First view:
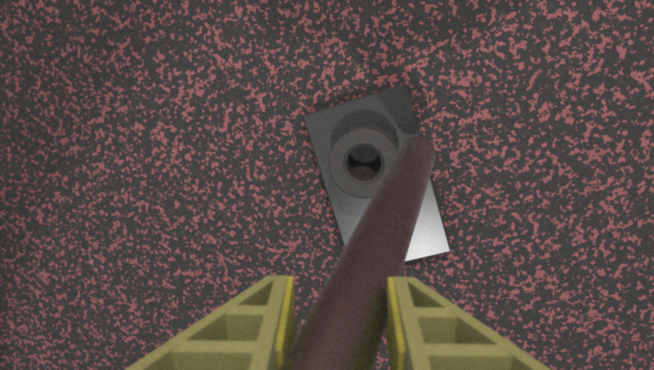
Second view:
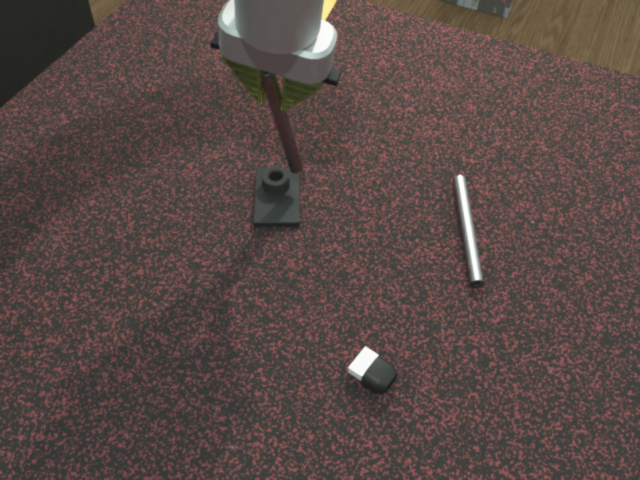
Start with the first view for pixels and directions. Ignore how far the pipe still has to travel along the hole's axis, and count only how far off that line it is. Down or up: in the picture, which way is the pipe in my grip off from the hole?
up
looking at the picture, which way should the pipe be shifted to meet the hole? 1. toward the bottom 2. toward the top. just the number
1
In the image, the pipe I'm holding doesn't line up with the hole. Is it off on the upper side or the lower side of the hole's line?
upper
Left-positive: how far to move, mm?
18 mm
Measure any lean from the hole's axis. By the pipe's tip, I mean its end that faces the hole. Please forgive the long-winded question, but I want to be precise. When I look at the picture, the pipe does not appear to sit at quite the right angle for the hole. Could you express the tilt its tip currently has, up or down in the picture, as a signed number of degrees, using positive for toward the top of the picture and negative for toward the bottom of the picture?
+9°
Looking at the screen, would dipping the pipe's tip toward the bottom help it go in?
Yes
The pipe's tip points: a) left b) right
b
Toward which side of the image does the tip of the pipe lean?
Right
